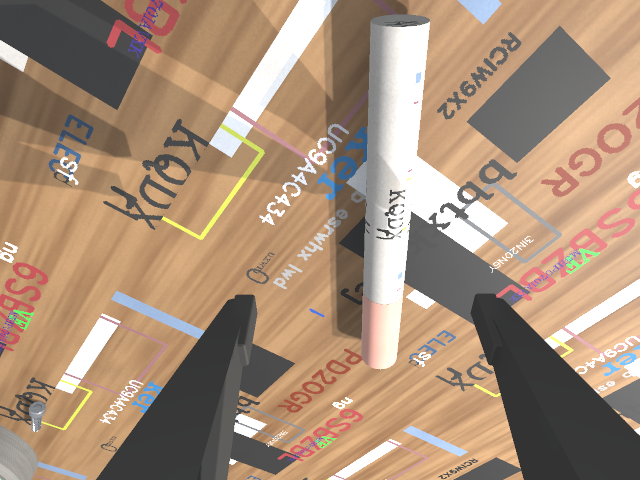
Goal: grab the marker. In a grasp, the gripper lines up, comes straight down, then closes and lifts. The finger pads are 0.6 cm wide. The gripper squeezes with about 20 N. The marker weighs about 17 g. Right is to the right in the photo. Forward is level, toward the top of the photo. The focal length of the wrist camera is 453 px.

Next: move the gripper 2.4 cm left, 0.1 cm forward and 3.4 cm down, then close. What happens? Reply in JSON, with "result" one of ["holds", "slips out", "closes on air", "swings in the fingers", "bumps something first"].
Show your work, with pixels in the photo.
Open fingertips: (204, 234) and (384, 233)
Their height above the table: 0.9 cm
Way in: a finger hits the marker at (389, 235).
Answer: {"result": "bumps something first"}

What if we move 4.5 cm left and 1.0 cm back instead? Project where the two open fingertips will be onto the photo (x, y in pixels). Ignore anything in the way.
(119, 324) and (324, 323)
